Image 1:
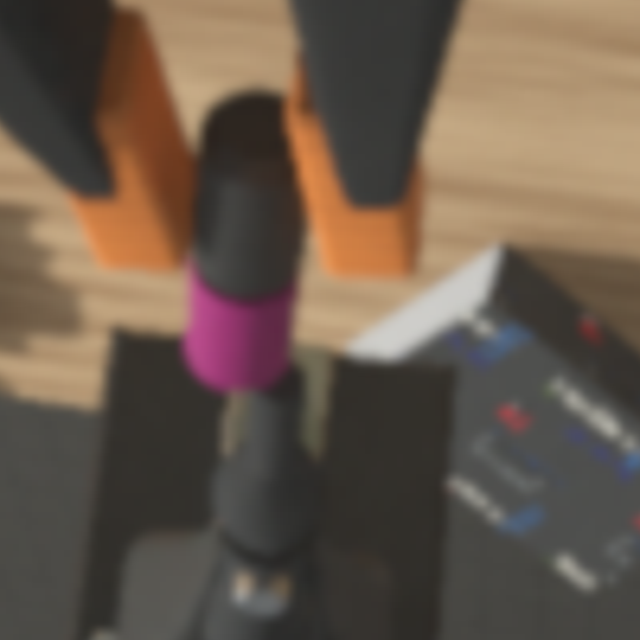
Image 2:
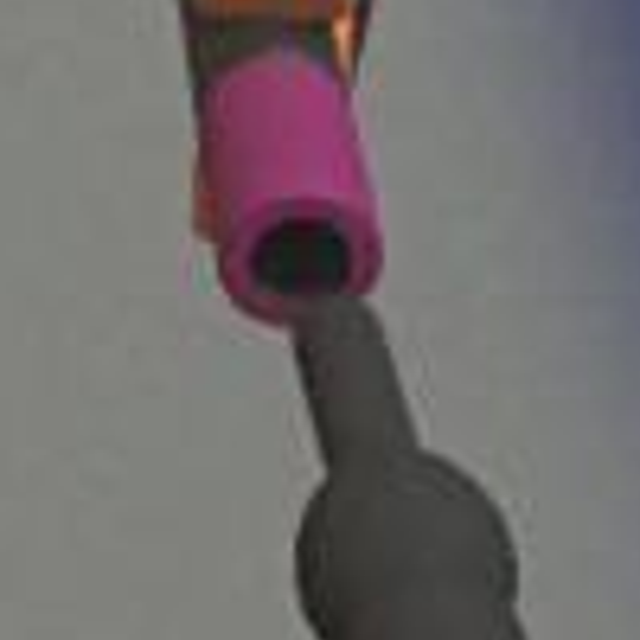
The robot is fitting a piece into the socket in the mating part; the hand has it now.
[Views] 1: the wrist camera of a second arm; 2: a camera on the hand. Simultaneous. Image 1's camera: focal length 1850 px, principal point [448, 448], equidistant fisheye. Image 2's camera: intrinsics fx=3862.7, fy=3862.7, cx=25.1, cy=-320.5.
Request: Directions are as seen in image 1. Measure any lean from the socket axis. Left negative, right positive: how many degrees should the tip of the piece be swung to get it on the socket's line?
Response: 2°
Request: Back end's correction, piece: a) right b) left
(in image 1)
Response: b
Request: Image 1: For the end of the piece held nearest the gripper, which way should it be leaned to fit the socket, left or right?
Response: left
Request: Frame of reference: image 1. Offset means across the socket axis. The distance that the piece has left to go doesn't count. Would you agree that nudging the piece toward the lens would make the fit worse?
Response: Yes
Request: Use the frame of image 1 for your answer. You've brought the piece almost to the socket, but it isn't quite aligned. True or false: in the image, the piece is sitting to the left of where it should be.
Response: False
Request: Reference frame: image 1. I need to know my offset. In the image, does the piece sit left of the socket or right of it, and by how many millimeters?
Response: Right of it, 3.5 mm
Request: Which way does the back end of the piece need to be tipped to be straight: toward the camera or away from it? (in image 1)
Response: The back end needs to be tipped away from the camera.
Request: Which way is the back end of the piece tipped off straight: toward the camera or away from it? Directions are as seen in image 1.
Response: The back end is tipped toward the camera.
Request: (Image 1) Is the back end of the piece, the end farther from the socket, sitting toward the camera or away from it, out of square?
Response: Toward the camera
